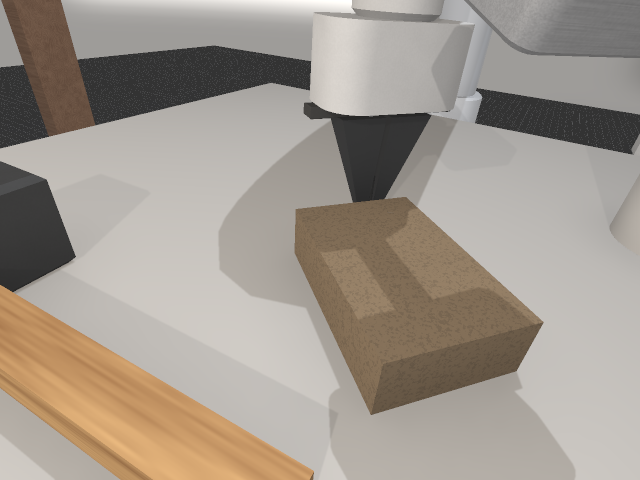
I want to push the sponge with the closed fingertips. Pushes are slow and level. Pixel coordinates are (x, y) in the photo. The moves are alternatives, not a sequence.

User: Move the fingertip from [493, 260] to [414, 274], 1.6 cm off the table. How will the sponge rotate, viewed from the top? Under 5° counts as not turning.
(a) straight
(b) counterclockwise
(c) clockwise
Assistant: a

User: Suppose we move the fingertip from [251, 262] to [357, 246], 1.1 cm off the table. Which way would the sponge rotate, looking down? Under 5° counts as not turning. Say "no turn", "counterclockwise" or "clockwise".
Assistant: clockwise

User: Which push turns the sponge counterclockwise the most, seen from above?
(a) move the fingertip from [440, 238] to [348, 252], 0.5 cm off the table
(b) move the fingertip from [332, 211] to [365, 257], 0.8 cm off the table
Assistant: (a)

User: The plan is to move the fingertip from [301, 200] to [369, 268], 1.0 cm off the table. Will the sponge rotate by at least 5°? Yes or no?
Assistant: No

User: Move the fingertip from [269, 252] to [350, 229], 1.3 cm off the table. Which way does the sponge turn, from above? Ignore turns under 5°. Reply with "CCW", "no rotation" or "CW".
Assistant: CW

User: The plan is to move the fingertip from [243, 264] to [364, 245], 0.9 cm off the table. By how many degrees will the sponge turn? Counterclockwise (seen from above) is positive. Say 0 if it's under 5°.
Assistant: -34

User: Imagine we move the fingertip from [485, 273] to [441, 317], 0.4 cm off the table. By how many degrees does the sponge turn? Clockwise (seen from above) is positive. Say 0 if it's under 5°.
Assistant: 24
